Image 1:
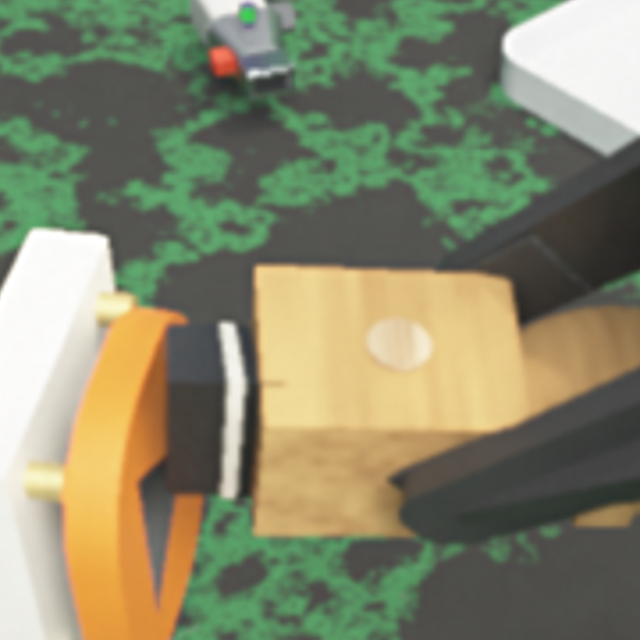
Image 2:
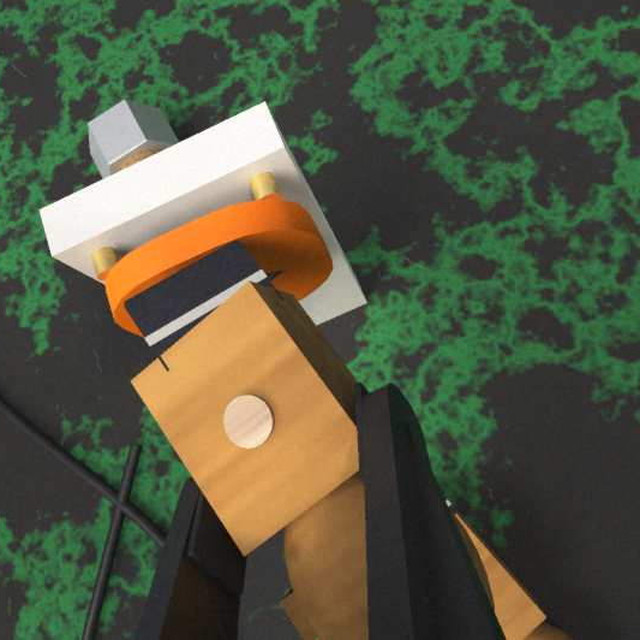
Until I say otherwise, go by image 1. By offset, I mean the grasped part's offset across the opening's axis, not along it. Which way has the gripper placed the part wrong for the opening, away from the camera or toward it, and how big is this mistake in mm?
Toward the camera, 15.7 mm.

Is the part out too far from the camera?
No

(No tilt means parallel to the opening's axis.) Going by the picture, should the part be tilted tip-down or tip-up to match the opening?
tip-up

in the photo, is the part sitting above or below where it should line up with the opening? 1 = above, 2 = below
1

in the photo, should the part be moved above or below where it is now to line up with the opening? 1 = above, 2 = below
2

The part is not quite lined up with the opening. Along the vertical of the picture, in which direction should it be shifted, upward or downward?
Downward

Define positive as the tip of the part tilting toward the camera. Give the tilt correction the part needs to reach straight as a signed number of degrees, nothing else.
-14.1

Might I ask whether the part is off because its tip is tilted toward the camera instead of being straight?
Yes

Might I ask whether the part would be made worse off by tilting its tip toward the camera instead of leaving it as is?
Yes
